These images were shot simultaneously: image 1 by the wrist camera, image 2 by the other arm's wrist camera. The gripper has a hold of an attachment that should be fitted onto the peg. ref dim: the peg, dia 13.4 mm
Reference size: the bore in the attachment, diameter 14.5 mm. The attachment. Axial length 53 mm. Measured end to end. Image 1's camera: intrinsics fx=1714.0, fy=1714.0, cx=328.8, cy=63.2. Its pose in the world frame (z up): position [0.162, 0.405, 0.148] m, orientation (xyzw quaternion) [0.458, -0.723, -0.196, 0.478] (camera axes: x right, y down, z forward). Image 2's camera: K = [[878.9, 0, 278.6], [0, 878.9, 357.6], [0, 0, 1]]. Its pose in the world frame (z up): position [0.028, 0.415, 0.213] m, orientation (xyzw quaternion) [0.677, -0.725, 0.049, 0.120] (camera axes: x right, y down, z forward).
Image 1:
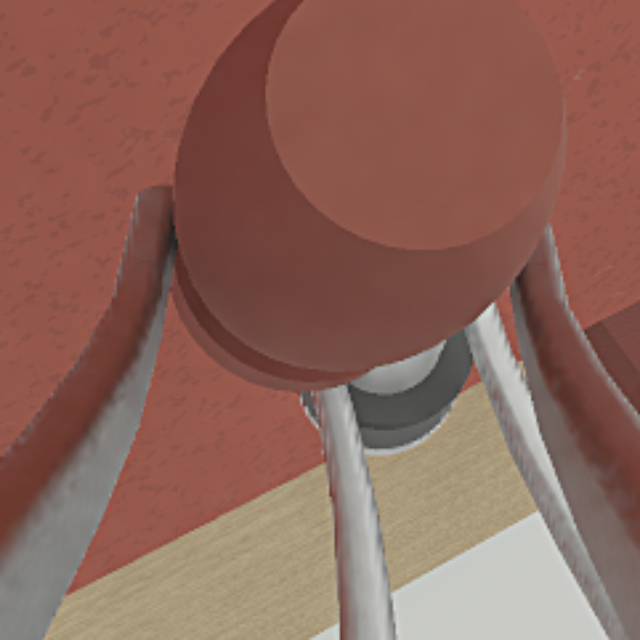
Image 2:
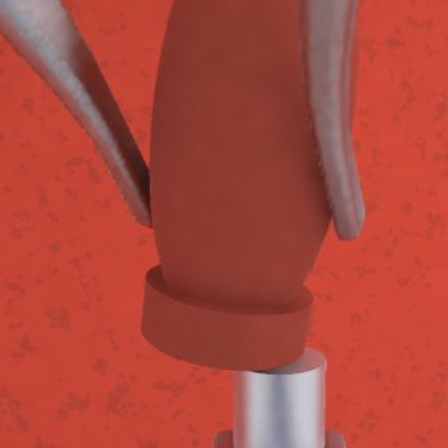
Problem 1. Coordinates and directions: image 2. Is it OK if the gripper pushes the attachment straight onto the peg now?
No. Swing the attachment's back end 8 degrees left and 3 degrees away from the camera, pivoting on its leading end. Shift the attachment 8.0 mm right and 3.8 mm towards the camera. Then guide it straight on.
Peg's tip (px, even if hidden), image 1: [394, 272]
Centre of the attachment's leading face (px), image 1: [298, 259]
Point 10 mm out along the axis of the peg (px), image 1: [398, 251]
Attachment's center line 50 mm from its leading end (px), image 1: [406, 114]
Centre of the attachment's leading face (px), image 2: [223, 338]
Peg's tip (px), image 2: [279, 358]
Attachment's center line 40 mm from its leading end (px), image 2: [262, 52]
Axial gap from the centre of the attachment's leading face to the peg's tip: 2.0 mm
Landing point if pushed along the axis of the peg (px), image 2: [223, 351]
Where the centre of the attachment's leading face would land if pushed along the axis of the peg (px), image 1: [298, 263]
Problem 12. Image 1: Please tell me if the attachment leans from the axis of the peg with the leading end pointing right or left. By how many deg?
Left, 9 degrees
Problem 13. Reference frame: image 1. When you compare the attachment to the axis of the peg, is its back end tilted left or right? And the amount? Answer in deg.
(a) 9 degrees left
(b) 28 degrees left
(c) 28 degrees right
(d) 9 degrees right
d
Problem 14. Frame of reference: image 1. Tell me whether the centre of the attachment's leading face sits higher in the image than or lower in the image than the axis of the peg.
Higher
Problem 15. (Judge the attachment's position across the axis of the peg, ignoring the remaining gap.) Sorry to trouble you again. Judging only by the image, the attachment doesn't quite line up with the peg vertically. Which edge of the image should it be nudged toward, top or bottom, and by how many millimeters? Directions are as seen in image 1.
Bottom, 0.8 mm
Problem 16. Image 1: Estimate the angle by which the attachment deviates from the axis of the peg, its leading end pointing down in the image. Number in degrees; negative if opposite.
0
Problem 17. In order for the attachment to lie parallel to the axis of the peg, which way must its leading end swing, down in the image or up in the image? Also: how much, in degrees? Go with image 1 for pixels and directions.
0 degrees
